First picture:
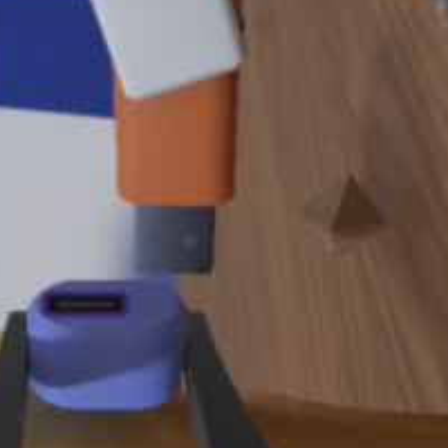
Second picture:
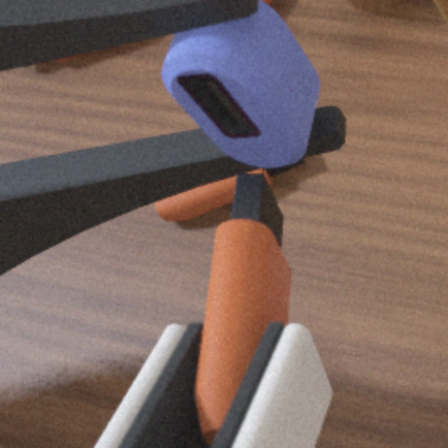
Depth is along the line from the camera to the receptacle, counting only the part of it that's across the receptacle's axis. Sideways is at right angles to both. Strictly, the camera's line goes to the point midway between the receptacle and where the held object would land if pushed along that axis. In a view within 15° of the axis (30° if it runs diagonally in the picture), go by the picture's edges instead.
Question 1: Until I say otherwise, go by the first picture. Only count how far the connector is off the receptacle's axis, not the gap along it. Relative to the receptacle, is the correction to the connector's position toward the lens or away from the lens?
Toward the lens
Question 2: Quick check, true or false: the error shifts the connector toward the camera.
False
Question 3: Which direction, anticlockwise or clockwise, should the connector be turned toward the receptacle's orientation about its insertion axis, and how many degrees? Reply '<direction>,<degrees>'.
anticlockwise,13
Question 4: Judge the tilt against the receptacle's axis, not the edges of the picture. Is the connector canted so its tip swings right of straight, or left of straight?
Right
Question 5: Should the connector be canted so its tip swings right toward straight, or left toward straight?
Left
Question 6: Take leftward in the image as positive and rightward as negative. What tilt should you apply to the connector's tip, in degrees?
3°
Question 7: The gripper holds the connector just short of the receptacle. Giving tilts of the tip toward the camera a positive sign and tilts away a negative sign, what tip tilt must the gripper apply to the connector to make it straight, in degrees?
-10°
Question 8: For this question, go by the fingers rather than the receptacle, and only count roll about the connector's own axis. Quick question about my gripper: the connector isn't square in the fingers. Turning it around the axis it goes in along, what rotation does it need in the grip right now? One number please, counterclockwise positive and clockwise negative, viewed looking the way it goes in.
5°
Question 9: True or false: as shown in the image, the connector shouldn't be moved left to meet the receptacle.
False
